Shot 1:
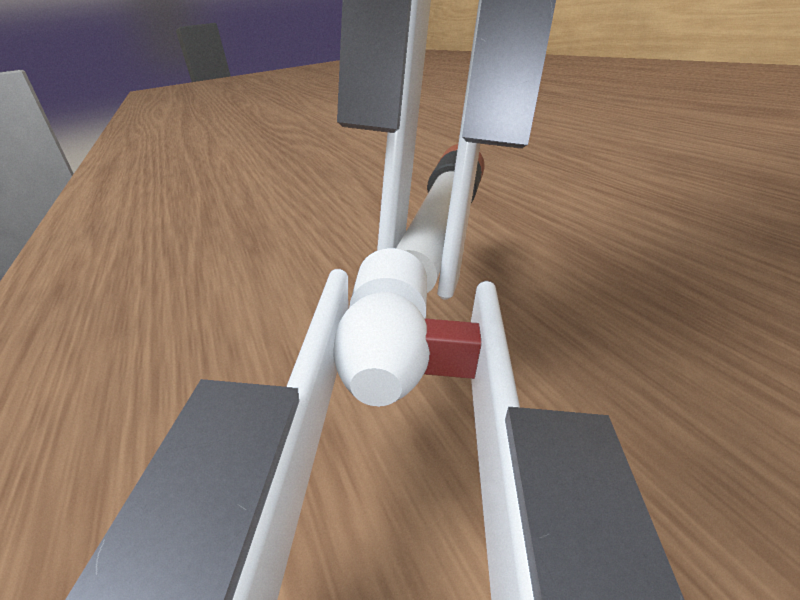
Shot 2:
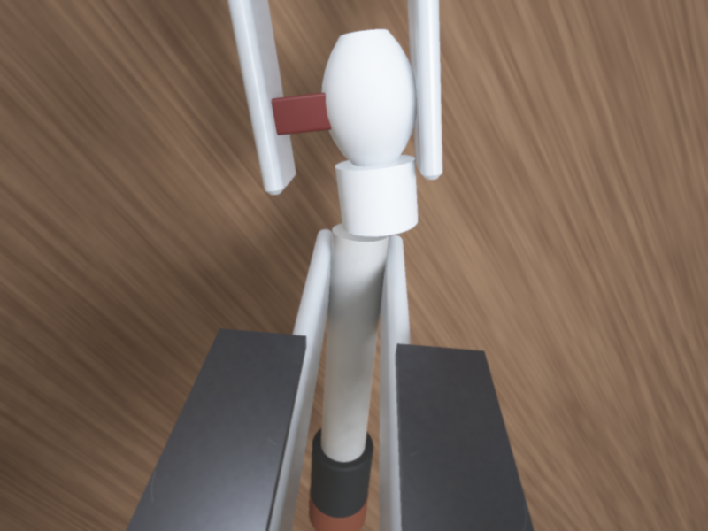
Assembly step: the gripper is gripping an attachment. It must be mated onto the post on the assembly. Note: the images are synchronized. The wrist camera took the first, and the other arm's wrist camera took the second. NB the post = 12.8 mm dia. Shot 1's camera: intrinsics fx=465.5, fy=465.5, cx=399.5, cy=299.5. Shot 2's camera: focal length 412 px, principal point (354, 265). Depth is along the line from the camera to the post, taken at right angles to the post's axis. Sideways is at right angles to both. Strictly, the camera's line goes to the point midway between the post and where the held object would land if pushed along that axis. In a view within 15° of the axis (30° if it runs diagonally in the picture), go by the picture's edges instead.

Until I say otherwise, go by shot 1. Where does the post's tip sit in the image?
(411, 273)
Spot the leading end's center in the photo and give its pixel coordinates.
(392, 278)
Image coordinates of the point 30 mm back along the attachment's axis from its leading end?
(380, 358)
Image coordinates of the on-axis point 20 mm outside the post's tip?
(390, 318)
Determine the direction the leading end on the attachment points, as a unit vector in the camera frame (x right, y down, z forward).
[0.07, -0.55, 0.84]
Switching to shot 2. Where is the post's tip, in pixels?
(360, 231)
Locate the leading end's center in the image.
(380, 224)
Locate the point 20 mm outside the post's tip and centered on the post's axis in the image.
(368, 139)
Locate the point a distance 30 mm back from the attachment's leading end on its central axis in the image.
(367, 79)
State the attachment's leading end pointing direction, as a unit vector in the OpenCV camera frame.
[0.11, 0.91, 0.40]
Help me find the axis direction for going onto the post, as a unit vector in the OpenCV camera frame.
[-0.07, 0.91, 0.41]
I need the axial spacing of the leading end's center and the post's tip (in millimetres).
1.6 mm
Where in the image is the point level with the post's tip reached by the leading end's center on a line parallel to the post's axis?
(379, 230)
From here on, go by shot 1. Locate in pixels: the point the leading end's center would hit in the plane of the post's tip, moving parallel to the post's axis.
(394, 275)
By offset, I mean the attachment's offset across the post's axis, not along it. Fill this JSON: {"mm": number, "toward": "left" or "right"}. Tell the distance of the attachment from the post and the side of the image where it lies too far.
{"mm": 3.5, "toward": "left"}
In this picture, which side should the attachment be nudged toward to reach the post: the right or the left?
It should be nudged toward the right.
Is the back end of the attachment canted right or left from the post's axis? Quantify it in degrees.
right, 10°
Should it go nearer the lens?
Yes
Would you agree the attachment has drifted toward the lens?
No
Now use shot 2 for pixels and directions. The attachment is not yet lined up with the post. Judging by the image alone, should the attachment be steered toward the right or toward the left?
Toward the left
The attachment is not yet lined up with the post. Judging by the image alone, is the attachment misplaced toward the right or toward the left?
Toward the right
